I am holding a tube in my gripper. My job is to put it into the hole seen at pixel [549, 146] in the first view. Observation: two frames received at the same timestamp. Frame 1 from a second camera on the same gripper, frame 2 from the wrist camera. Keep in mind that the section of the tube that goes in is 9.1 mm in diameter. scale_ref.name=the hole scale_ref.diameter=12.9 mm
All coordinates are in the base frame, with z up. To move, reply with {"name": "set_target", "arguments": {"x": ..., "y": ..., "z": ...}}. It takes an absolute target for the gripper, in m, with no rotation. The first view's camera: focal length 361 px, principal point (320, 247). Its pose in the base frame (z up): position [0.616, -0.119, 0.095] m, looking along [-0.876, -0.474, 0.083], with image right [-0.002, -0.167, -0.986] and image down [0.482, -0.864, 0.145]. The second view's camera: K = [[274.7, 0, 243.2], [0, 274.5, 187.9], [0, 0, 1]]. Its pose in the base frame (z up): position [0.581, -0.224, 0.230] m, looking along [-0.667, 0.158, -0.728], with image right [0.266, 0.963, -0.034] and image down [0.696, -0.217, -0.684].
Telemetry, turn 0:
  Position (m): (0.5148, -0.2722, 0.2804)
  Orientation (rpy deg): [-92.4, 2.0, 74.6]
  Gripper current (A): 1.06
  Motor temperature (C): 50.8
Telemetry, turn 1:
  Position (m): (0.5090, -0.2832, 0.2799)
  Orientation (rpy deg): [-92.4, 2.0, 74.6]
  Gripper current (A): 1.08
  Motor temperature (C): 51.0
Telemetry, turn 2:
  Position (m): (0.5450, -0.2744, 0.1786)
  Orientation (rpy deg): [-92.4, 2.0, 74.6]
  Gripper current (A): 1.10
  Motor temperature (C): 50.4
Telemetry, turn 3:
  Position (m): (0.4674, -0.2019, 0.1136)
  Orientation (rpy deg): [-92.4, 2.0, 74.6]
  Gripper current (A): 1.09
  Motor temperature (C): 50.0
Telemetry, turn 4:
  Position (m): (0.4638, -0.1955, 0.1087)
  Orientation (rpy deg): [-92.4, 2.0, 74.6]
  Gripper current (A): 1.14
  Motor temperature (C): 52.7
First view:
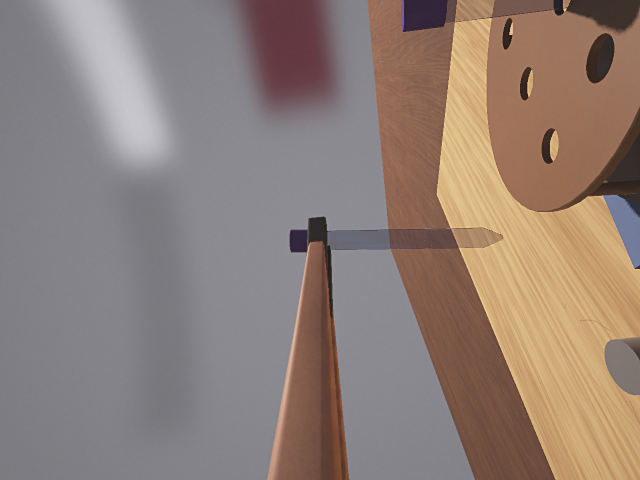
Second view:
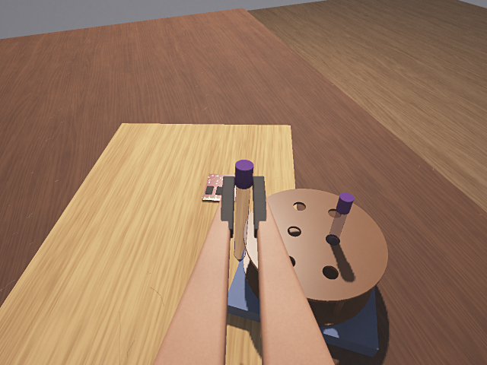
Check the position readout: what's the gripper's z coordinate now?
0.1087

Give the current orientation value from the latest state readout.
[-92.4, 2.0, 74.6]

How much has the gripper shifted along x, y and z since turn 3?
(-0.0036, 0.0064, -0.0049)

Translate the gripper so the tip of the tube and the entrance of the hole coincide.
{"name": "set_target", "arguments": {"x": 0.4703, "y": -0.1554, "z": 0.0971}}

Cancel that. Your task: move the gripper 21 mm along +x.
{"name": "set_target", "arguments": {"x": 0.4848, "y": -0.1955, "z": 0.1087}}
